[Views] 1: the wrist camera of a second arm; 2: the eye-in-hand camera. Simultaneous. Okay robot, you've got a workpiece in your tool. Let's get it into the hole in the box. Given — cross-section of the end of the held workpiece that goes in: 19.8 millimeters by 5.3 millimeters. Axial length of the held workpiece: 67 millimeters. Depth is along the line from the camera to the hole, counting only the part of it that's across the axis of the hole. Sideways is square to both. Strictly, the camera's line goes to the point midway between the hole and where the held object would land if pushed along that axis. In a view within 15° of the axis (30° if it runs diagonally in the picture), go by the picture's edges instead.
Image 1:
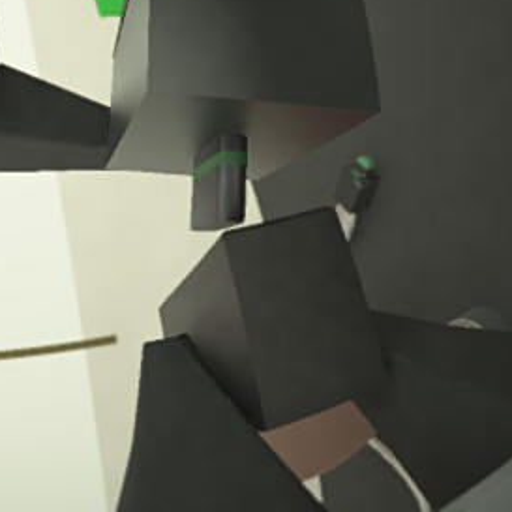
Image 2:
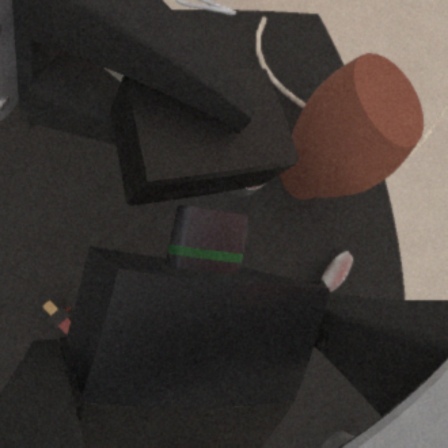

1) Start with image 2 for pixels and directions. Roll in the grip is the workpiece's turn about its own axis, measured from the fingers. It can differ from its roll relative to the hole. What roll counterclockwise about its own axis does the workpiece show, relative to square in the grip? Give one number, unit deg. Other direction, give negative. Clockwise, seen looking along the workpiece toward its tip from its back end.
2

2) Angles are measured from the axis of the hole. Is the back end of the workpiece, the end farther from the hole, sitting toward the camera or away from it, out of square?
Away from it

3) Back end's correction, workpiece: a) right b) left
a

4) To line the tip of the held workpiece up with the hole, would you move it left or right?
Left

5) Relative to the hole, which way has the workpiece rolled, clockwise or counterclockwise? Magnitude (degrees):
0 degrees

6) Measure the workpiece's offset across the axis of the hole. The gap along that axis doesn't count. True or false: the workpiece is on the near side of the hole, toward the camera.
True
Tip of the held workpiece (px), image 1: (215, 227)
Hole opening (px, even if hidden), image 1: (247, 254)
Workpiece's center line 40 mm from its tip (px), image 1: (216, 20)
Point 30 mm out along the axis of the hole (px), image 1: (201, 111)
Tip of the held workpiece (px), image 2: (214, 210)
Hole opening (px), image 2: (199, 190)
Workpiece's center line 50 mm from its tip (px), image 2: (162, 404)
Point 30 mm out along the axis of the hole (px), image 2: (218, 309)
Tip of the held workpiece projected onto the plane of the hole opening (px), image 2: (209, 185)
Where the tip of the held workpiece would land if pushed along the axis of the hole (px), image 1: (224, 261)

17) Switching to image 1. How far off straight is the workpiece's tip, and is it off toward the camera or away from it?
10°, away from the camera

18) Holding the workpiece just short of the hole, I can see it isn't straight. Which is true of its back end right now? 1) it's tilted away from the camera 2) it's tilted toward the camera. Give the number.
2
